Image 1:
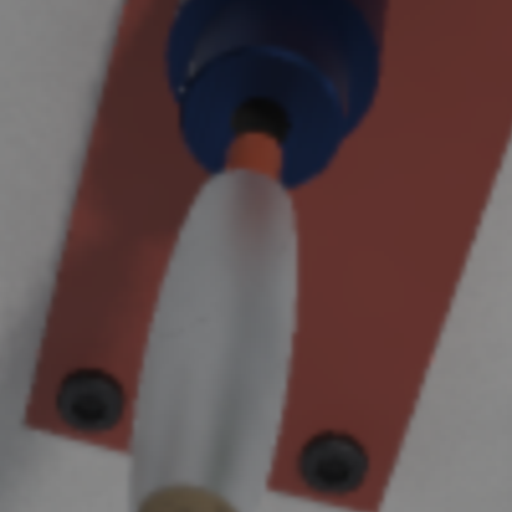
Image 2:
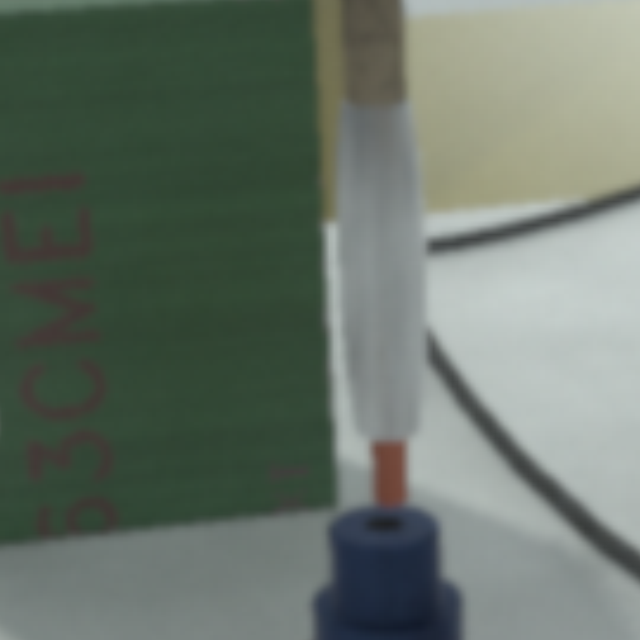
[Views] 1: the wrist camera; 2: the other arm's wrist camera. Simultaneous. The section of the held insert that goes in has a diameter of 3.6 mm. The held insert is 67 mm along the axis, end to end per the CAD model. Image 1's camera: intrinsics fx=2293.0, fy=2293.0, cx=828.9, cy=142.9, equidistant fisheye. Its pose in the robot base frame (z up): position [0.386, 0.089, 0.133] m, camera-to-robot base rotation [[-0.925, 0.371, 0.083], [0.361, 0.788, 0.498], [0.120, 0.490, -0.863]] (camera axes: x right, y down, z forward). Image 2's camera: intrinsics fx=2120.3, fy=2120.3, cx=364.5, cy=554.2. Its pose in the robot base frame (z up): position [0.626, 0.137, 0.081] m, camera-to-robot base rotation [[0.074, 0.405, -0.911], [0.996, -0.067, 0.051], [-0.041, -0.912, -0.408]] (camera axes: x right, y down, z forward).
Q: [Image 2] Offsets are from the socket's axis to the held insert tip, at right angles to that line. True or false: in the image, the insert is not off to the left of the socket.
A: True
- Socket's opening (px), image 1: (260, 123)
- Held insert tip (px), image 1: (255, 155)
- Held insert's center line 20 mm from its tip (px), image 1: (224, 323)
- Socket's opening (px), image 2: (384, 523)
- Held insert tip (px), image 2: (390, 499)
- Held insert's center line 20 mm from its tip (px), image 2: (383, 304)
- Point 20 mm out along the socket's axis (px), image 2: (376, 331)
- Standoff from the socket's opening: 2.8 mm
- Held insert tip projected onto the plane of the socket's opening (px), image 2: (391, 525)
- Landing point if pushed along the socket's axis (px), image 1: (259, 134)
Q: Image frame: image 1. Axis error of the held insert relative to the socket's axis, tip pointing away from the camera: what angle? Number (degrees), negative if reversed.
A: 0
